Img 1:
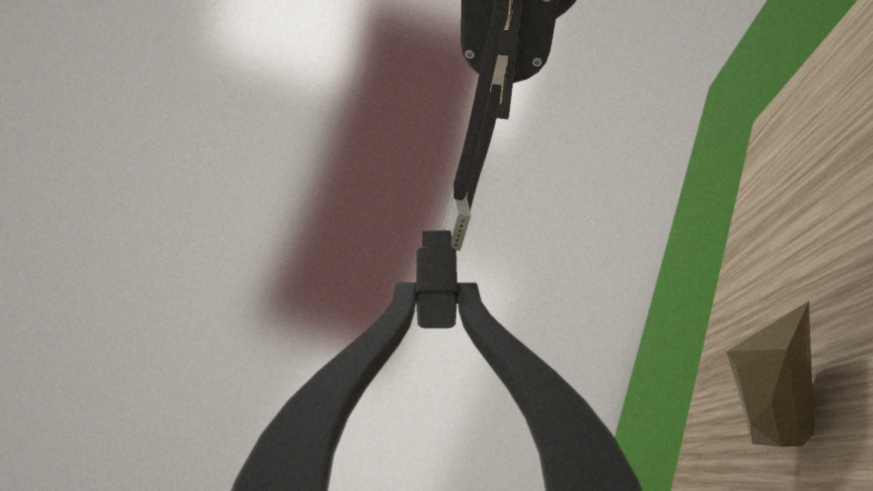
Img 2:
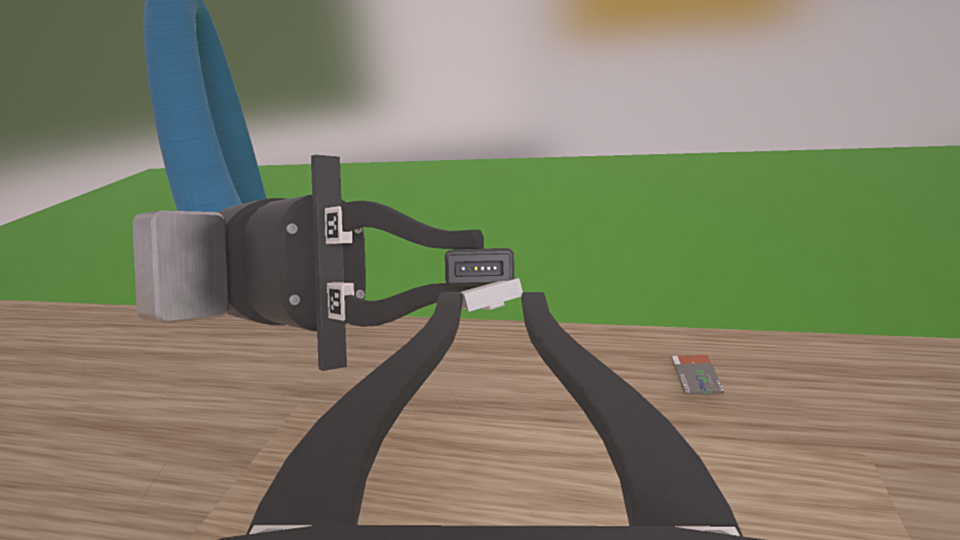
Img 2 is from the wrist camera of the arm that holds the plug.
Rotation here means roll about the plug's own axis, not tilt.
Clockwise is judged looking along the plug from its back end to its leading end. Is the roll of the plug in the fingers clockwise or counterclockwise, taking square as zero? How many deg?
Counterclockwise, 15°
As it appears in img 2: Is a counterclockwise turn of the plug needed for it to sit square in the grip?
No
